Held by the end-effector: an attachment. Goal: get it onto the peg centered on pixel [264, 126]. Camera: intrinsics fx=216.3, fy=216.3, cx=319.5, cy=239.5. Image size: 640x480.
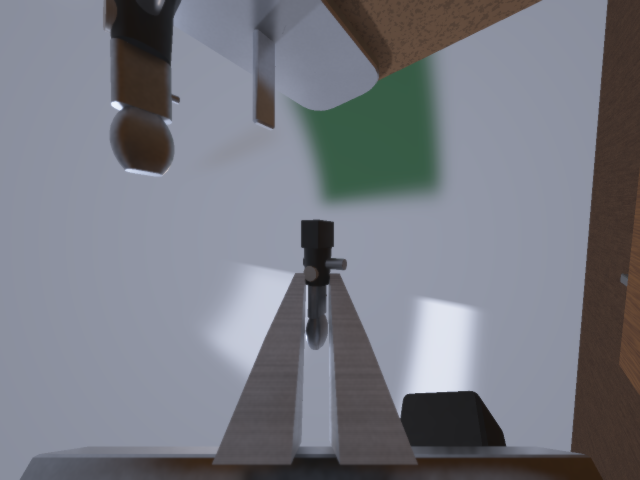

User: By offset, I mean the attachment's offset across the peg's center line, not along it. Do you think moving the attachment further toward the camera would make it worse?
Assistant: No
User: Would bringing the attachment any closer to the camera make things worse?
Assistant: No
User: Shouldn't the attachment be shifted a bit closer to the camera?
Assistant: Yes
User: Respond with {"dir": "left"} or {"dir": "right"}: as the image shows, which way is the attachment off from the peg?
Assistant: {"dir": "right"}
